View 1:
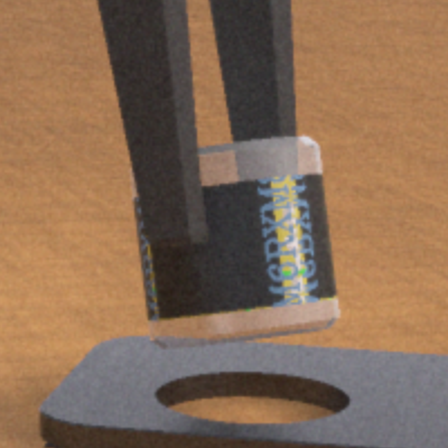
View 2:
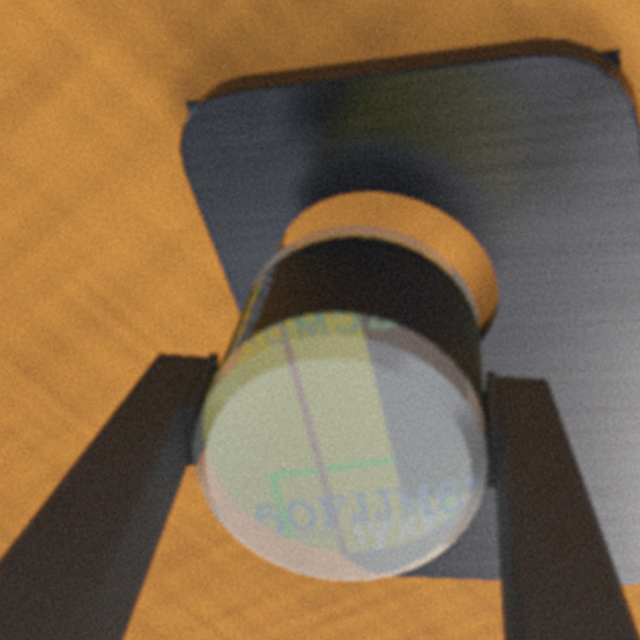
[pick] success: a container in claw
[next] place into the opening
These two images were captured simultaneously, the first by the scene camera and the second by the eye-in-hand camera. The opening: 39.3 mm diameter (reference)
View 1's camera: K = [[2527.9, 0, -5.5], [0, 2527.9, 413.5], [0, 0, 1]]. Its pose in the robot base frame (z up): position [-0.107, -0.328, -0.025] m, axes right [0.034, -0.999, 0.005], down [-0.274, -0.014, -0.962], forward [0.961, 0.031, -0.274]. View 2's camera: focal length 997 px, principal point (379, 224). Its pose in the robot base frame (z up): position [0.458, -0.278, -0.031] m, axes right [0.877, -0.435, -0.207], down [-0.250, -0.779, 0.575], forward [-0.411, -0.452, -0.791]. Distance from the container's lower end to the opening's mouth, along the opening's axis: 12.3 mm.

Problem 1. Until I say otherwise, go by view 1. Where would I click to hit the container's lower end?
(245, 338)
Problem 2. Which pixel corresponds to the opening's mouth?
(252, 396)
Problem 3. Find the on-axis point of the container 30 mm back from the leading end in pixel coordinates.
(227, 189)
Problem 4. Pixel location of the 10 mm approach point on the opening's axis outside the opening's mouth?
(253, 348)
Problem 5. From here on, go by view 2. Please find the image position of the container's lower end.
(362, 328)
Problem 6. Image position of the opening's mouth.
(384, 287)
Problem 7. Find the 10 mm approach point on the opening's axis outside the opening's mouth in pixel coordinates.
(372, 325)
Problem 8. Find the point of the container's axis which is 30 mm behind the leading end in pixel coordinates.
(344, 436)
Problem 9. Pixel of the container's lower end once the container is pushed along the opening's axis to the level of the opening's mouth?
(377, 280)
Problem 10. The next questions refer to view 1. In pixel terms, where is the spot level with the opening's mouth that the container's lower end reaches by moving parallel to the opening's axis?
(243, 397)
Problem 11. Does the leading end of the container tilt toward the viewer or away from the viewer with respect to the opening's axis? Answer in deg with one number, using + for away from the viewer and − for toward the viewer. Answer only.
-12
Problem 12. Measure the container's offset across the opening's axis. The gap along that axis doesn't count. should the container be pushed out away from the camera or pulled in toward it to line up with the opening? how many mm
pushed out away from the camera, 0.6 mm
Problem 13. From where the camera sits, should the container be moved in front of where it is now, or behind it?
behind
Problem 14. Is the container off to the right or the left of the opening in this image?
The left
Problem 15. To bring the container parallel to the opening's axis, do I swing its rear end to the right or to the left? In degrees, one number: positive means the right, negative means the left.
9
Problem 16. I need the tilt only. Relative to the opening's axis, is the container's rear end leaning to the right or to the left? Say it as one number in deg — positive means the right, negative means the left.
-9
